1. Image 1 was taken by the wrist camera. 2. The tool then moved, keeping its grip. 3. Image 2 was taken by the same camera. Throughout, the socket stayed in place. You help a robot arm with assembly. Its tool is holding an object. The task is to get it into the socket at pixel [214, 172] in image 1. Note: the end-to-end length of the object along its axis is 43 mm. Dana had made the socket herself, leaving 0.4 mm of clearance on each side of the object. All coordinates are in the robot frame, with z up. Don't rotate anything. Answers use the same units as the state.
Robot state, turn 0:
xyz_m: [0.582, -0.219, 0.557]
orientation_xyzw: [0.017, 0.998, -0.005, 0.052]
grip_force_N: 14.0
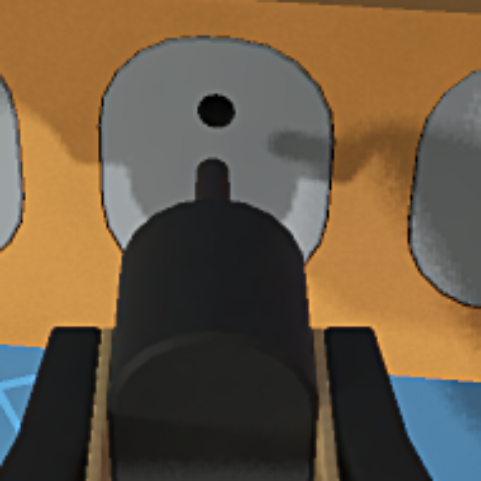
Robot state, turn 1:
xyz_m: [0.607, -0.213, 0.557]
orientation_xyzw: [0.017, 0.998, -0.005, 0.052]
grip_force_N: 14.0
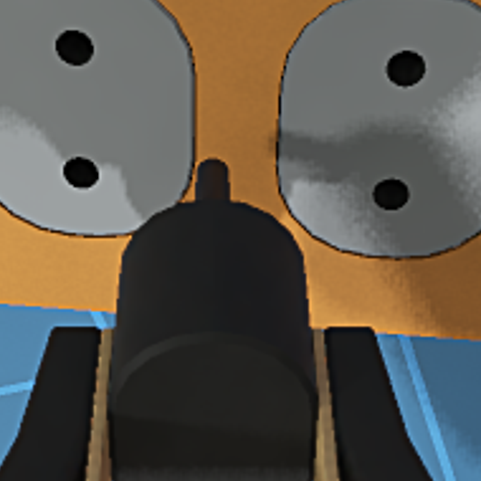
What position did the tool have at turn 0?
[0.582, -0.219, 0.557]
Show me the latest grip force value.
14.0 N
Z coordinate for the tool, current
0.557 m
